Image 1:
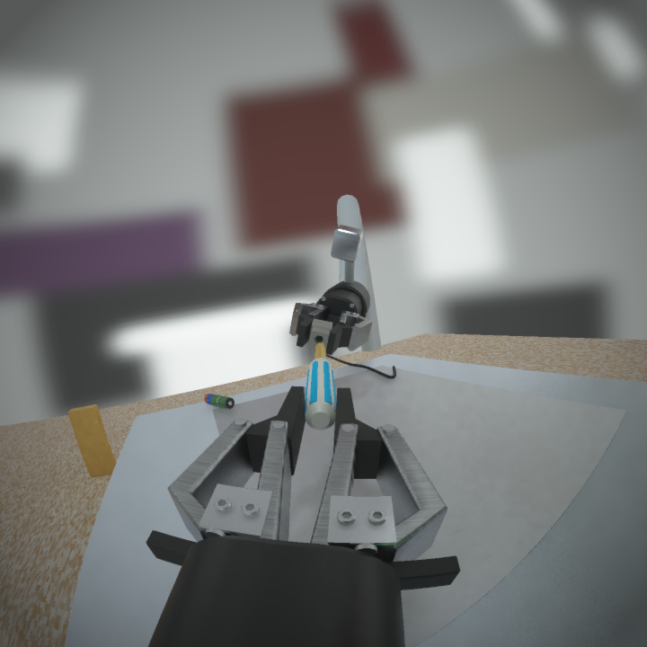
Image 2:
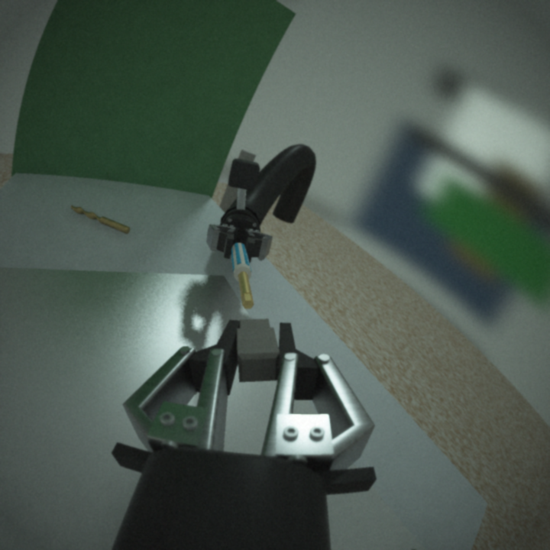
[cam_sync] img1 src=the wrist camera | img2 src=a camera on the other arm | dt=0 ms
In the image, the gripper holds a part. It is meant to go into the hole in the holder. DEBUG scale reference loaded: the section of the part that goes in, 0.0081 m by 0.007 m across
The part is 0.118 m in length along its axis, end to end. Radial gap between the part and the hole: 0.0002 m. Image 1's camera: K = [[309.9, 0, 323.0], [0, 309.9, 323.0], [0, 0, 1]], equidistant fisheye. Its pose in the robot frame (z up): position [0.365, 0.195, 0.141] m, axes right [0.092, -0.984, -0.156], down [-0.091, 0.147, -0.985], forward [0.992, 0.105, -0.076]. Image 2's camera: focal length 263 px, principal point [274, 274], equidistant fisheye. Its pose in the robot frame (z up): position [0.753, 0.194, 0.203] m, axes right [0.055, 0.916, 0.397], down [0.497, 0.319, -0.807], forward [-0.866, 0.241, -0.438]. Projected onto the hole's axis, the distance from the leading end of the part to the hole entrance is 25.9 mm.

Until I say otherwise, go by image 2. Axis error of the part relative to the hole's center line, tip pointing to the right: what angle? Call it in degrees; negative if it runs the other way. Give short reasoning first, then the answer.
Tip at [248, 304]
50 mm back along its center line: [242, 274]
If it were straight, that would be at [246, 278]
The difference has a component of 3.1 px to the left
At about 1.19 px/mm, that's 3.1 / 1.19 = 2.6 mm
Its tail end leans asin(2.6 / 50) = 3° that way, so its tip points to the right
Final answer: 3

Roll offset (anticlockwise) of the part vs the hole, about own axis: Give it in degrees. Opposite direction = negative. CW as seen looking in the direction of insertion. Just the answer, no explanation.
2

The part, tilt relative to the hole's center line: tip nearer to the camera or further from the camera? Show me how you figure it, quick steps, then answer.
Tip at [248, 304]
50 mm back along its center line: [242, 274]
If it were straight, that would be at [246, 278]
The difference has a component of 4.4 px nearer to the camera
At about 1.12 px/mm, that's 4.4 / 1.12 = 3.9 mm
Its tail end leans asin(3.9 / 50) = 4° that way, so its tip points further from the camera
Final answer: further

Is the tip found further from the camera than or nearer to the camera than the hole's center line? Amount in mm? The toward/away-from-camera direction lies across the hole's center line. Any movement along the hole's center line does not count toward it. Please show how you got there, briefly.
Image 2: tip at [248, 304], hole at [254, 329]
Image 1: tip at [320, 347], hole at [318, 340]
Let g be the gap along the axis, d the offset away from image 2's camera, and s the offset to the right in image 2
s ≈ -2.4 mm
In image 2 it looks 16.8 mm out along the axis: 0.53 g - 0.85 d - 0.01 s = 16.8
In image 1 it looks 5.3 mm out along the axis: 0.33 g + 0.94 d - 0.04 s = 5.3
Solving: g = 25.9 mm, d = -3.6 mm
Final answer: nearer, 3.6 mm
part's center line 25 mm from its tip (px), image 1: [320, 356]
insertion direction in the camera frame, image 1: [0.06, -0.27, 0.96]
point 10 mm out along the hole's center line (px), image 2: [253, 321]
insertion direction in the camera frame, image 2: [0.13, 0.34, -0.93]
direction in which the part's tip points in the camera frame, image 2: [0.18, 0.41, -0.89]
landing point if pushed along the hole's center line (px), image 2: [249, 324]
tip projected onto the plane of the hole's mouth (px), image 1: [322, 337]
